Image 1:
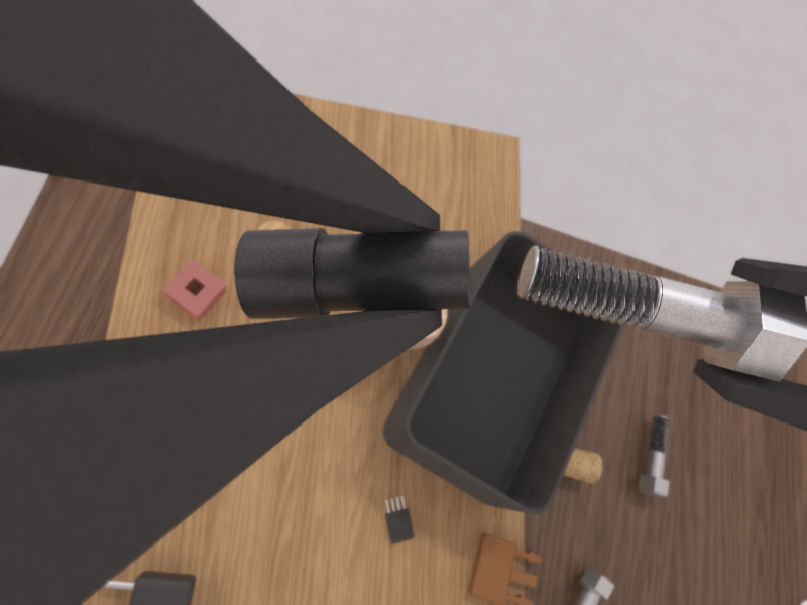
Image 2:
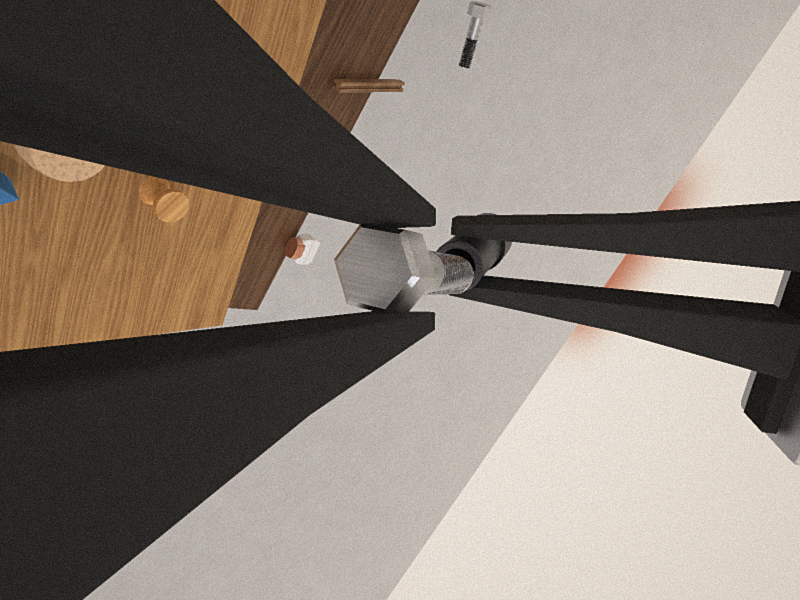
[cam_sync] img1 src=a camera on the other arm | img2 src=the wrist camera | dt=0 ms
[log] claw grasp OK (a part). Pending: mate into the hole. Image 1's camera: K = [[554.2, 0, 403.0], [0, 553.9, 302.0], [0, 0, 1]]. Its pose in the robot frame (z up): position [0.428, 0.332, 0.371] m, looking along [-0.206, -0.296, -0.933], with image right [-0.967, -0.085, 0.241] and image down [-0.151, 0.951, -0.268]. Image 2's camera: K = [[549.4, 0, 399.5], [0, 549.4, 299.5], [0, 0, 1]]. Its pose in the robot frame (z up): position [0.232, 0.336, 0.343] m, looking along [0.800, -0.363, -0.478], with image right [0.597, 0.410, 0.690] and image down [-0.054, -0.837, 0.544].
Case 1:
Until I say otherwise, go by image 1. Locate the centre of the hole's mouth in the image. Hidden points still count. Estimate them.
(469, 269)
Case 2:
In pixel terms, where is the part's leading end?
(526, 271)
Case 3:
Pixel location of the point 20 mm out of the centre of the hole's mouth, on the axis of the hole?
(562, 267)
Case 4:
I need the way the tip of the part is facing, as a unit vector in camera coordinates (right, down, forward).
[-0.97, -0.25, -0.01]
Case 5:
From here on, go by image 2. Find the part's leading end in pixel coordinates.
(455, 275)
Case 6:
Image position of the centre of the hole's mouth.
(457, 266)
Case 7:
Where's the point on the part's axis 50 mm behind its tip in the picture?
(384, 268)
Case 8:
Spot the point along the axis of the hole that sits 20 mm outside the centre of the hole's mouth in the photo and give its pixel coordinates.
(439, 283)
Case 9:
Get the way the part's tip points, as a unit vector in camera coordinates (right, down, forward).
[0.41, -0.01, 0.91]
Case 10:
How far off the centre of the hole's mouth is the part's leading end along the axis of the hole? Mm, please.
12.0 mm
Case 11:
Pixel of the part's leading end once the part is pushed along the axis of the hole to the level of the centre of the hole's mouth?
(465, 265)
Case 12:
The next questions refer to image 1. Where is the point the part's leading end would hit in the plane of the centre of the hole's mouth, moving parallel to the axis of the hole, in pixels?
(469, 272)
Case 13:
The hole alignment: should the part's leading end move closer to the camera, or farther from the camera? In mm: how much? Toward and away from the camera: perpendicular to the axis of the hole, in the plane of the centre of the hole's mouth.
farther, 2.7 mm
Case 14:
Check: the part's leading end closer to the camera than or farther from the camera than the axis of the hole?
closer
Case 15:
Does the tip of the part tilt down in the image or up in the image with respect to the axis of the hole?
up
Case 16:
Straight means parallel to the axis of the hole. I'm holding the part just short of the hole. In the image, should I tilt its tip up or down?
Down
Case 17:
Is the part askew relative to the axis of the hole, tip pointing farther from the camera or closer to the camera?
closer
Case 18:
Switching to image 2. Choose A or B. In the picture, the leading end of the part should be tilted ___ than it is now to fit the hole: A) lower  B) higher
B
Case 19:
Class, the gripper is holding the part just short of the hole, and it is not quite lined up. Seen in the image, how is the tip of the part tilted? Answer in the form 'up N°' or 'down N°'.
down 16.0°
